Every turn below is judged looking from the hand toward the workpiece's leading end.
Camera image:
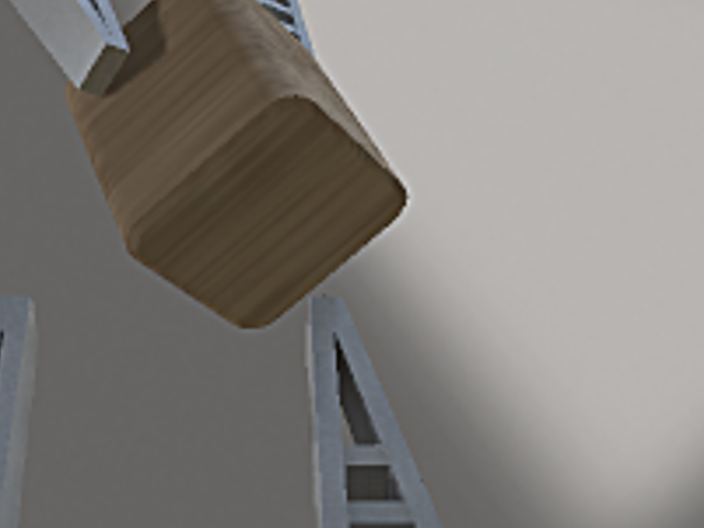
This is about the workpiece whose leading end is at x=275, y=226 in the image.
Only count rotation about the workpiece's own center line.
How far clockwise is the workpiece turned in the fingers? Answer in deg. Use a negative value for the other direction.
-17.6
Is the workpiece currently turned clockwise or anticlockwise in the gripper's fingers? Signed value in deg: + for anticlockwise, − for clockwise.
17.6
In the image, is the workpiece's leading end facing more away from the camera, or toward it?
Toward
